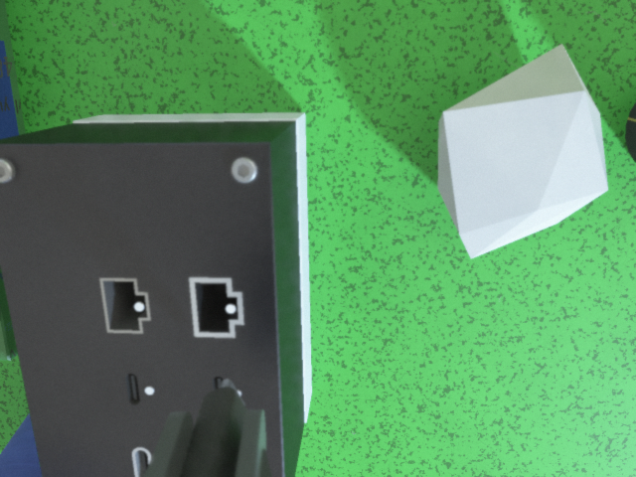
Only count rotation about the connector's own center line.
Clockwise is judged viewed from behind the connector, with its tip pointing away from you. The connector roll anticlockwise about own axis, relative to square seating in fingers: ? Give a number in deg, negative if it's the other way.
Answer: 23
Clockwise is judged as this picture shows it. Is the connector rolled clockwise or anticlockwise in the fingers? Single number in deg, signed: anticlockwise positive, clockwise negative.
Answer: 23
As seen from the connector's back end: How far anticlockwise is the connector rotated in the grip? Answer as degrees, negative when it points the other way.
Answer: 23
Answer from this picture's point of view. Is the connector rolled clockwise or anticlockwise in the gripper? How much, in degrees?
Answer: Anticlockwise, 23 deg
